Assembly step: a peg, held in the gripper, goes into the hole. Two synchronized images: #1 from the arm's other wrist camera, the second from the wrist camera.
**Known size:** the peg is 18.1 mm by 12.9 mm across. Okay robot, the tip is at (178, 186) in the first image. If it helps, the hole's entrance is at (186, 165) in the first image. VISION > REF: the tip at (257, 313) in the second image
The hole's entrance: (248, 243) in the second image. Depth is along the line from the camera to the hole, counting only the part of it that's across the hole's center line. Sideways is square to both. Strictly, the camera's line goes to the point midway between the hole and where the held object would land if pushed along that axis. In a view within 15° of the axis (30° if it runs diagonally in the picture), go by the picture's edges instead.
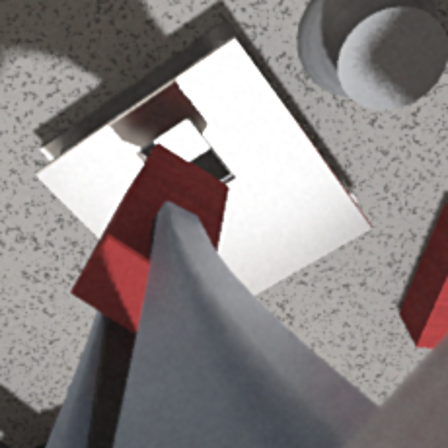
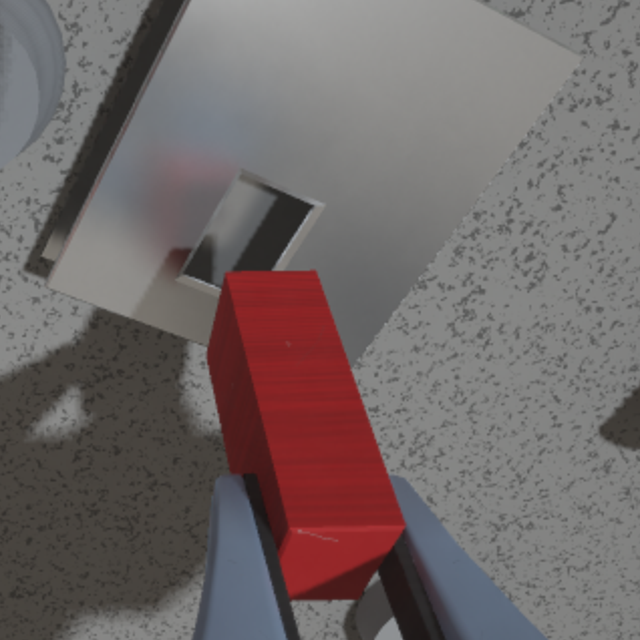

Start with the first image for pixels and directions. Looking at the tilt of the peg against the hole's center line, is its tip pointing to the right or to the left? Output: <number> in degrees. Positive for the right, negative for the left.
12
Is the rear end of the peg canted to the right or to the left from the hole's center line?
Left
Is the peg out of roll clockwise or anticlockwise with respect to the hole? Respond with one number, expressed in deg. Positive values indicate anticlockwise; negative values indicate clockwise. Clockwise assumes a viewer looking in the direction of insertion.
24
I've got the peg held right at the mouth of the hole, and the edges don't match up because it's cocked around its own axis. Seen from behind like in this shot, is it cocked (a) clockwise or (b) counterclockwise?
b
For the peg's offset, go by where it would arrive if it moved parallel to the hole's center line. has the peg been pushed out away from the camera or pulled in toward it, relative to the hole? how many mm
pulled in toward the camera, 4.2 mm
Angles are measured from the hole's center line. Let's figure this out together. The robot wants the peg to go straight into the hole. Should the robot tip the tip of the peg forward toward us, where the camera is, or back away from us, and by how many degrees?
Forward toward us, 11 degrees.
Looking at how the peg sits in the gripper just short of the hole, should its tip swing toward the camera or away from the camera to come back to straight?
Its tip should swing 11° toward the camera.
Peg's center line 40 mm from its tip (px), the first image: (139, 291)
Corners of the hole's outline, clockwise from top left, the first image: (139, 153), (187, 121), (232, 177), (185, 206)
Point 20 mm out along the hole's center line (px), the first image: (195, 215)
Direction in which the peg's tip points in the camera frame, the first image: [0.19, -0.28, 0.94]
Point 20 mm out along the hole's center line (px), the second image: (284, 304)
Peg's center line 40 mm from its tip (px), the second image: (324, 557)
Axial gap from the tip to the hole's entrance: 14.4 mm
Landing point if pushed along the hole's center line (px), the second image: (234, 269)
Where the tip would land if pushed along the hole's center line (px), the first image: (173, 152)
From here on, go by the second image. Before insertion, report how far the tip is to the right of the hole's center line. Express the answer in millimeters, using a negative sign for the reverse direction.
-3.9
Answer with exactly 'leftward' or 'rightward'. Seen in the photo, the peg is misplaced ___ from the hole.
leftward
